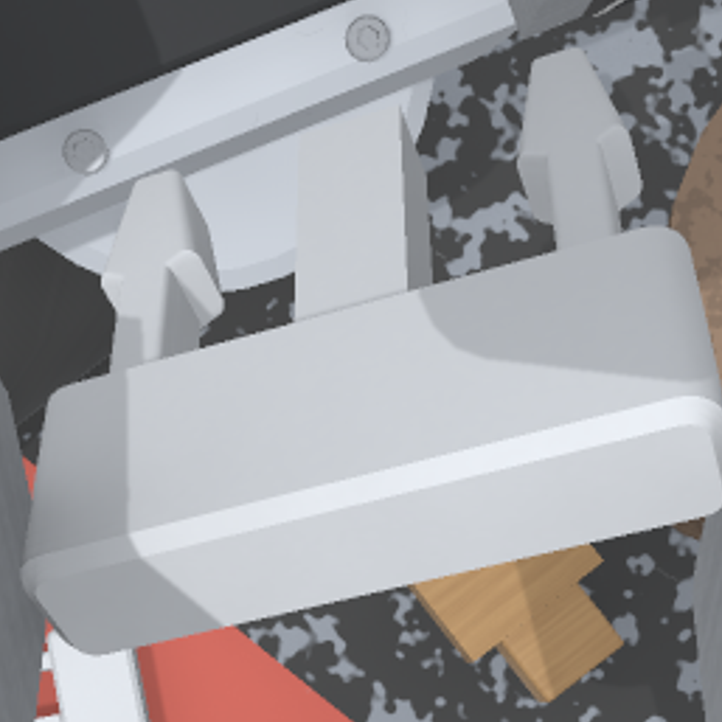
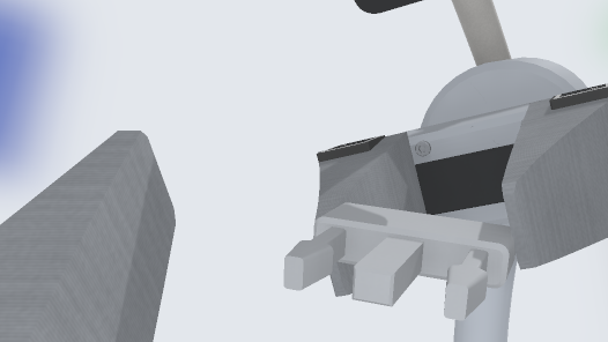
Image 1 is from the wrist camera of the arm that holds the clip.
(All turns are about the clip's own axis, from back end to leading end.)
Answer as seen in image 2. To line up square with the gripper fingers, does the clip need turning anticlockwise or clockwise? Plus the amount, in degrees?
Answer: 18.8° anticlockwise
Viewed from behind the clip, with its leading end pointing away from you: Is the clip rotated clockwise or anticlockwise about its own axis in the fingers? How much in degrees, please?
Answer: 18.8° anticlockwise
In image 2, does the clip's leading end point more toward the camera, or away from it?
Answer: Toward
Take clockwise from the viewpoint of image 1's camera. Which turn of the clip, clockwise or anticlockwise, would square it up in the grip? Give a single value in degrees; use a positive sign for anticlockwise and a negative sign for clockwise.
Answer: -18.8
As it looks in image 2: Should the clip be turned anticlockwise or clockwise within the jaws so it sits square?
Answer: Anticlockwise
